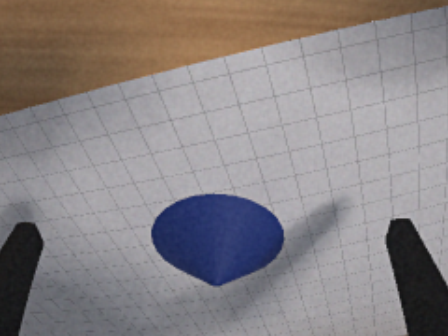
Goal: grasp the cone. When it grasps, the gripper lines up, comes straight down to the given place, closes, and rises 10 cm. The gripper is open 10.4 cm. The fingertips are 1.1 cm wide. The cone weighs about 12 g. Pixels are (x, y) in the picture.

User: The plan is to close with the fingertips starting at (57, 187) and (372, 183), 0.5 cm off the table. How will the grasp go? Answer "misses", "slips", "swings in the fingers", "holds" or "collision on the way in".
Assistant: misses
